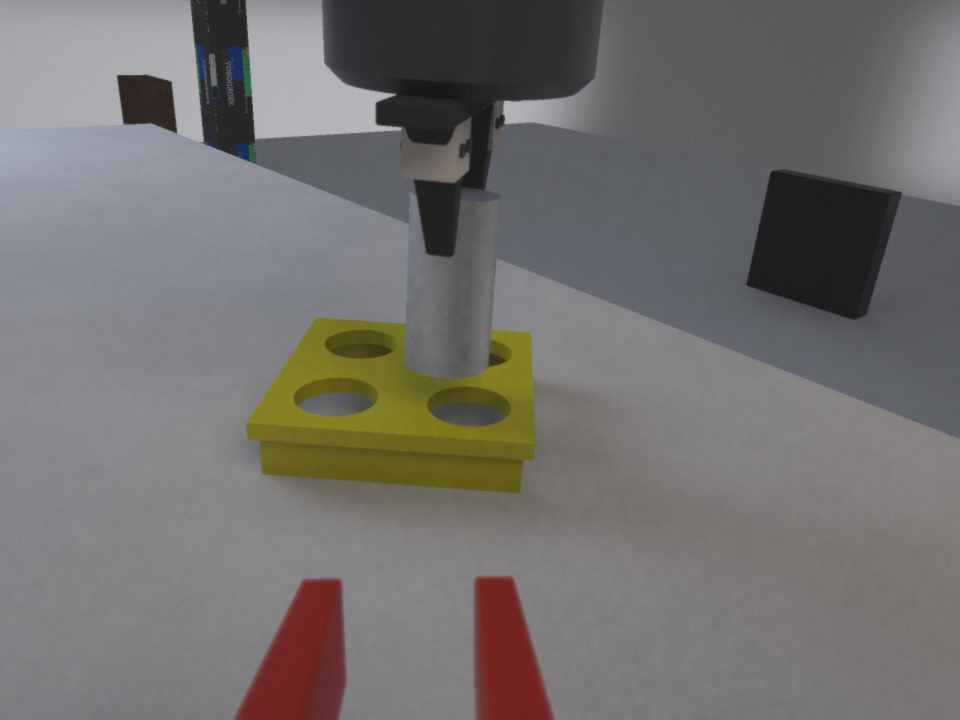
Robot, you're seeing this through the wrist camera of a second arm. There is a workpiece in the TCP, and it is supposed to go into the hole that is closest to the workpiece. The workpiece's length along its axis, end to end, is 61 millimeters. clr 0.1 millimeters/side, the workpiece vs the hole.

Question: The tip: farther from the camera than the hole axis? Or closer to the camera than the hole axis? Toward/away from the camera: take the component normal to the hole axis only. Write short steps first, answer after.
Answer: Tip at [446, 362], hole at [469, 405]
Gap along the axis ≈ 14.7 mm
Pushed straight in, it lands at [444, 397]
Its miss has a component of 6.7 px farther from the camera
Scale that way ≈ 1.26 px/mm
Offset = 6.7 / 1.26 = 5.3 mm
So: Farther
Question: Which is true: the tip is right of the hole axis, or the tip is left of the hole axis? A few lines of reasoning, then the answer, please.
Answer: Tip at [446, 362], hole at [469, 405]
Gap along the axis ≈ 14.7 mm
Pushed straight in, it lands at [444, 397]
Its miss has a component of 24.6 px left
Scale that way ≈ 2.69 px/mm
Offset = 24.6 / 2.69 = 9.1 mm
So: Left
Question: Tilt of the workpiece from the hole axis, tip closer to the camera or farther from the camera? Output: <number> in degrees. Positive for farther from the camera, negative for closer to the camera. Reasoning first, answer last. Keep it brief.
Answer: If it were straight, the workpiece would be seen about 65° from end-on
It's seen about 69° from end-on
Its rear end leans 69 - 65 = 4° farther from the camera, so its tip points closer to the camera
So: -4
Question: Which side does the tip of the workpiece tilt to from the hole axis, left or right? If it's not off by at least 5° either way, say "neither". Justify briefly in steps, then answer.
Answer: Tip at [446, 362]
30 mm back along its center line: [450, 283]
If it were straight, that would be at [449, 284]
The difference has a component of 0.9 px right
At about 2.85 px/mm, that's 0.9 / 2.85 = 0.3 mm
Its rear end leans asin(0.3 / 30) = 1° that way, so its tip points left
So: neither
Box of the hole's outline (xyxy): [427, 386, 510, 426]
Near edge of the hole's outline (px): [468, 426]
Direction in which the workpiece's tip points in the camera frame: [-0.06, 0.93, 0.36]
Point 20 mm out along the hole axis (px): [472, 356]
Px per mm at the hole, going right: 2.7
